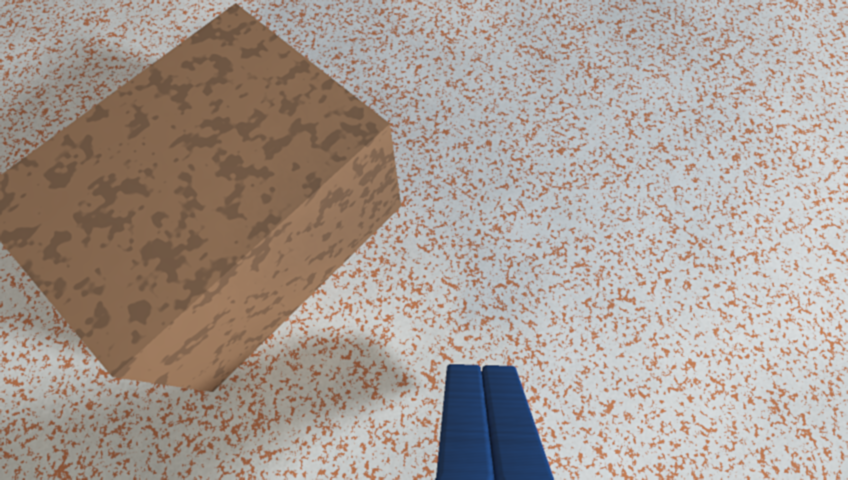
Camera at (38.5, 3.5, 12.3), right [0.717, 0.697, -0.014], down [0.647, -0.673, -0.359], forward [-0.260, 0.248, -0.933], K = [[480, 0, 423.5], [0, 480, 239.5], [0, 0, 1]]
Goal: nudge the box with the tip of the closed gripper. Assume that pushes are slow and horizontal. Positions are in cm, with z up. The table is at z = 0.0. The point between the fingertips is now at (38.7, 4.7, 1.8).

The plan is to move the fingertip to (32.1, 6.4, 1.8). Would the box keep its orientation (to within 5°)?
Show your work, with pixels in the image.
The push goes from (480, 388) to (329, 151).
In the image, it goes mostly up.
The center of mass is at (223, 203). Projected to the push's height, it's at (227, 207).
The push's line passes right of the center of mass.
Pushing up, right of the center of mass, turns it counterclockwise.
Answer: No.
